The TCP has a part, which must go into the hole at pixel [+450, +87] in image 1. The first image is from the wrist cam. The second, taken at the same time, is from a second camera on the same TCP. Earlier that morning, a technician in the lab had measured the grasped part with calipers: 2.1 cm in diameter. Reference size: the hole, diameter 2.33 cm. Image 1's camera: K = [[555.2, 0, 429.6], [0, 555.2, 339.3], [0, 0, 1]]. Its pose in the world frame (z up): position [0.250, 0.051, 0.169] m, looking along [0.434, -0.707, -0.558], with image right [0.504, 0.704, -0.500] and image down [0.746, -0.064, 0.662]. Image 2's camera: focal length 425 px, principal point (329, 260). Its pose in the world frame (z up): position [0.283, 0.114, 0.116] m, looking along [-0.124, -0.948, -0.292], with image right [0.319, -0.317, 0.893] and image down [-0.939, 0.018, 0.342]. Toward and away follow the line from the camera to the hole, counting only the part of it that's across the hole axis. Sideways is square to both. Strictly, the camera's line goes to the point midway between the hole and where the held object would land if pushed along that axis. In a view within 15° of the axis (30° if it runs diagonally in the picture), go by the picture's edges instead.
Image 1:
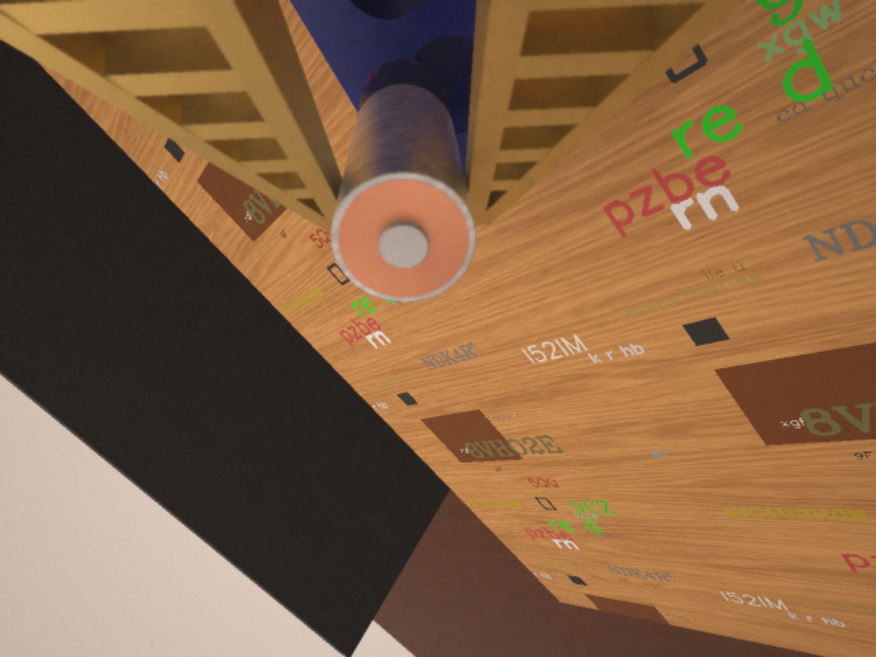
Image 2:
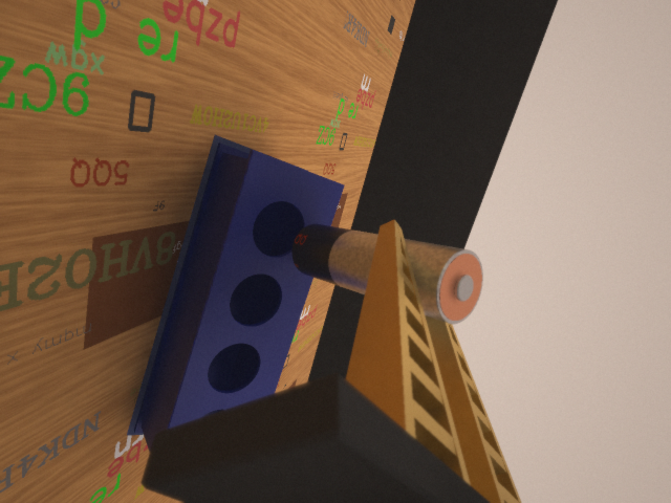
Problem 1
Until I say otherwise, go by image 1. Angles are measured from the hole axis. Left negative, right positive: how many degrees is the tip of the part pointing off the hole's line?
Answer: -2.0°

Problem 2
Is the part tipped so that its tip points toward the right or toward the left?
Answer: Its tip points toward the left.

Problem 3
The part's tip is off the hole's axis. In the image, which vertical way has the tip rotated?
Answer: Up

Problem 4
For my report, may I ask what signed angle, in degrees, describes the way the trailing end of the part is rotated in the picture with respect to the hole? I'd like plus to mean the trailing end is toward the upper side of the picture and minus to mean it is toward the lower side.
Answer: -7.7°

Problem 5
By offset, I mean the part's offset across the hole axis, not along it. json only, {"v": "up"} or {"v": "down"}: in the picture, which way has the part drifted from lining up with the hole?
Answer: {"v": "down"}

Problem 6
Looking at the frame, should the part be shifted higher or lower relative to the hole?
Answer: Higher

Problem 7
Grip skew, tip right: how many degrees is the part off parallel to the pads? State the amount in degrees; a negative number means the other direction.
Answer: -1.7
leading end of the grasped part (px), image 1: (404, 106)
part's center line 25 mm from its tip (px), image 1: (404, 139)
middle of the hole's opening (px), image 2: (279, 229)
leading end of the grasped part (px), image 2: (313, 249)
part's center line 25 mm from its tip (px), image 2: (354, 260)
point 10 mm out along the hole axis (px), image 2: (291, 235)
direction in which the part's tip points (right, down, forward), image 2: [-0.61, -0.17, 0.77]
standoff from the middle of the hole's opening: 10.6 mm
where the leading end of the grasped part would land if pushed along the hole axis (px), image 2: (300, 242)
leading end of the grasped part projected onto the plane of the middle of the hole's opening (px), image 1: (405, 100)

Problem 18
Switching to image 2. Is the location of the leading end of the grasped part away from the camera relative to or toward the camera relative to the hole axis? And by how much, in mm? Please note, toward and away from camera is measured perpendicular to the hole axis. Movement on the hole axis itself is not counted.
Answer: 11.9 mm away

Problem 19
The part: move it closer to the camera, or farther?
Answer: Closer

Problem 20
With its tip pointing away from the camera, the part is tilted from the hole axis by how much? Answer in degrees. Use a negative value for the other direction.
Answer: -0.6

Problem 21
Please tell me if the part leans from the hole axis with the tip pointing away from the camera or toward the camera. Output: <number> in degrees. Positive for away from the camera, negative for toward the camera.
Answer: -0.6
